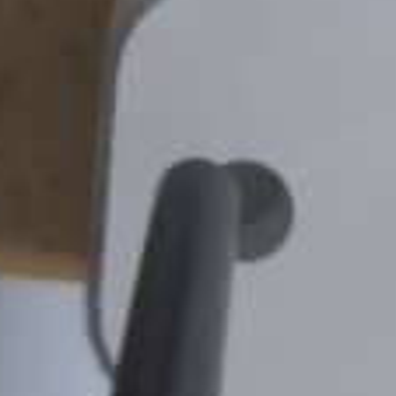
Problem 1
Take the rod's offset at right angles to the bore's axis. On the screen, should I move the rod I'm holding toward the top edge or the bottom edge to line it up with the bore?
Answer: bottom
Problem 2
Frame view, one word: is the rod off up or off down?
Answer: up
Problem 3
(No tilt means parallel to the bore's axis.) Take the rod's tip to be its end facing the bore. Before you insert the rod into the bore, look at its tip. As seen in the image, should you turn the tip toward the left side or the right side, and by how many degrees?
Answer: The left side, 5.0 degrees
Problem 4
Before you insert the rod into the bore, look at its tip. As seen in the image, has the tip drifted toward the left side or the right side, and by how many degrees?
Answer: The right side, 5.0 degrees
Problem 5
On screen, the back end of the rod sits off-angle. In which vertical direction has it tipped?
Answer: Down
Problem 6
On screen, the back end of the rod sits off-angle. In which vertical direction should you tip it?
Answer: Up
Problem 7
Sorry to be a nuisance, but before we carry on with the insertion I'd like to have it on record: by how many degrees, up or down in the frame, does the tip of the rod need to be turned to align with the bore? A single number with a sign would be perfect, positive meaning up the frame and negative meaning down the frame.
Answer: -8.8°
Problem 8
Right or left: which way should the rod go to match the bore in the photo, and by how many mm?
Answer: Right, 4 mm
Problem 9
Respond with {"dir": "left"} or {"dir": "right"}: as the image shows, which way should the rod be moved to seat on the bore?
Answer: {"dir": "right"}
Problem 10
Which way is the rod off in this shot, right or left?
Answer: It's off to the left.
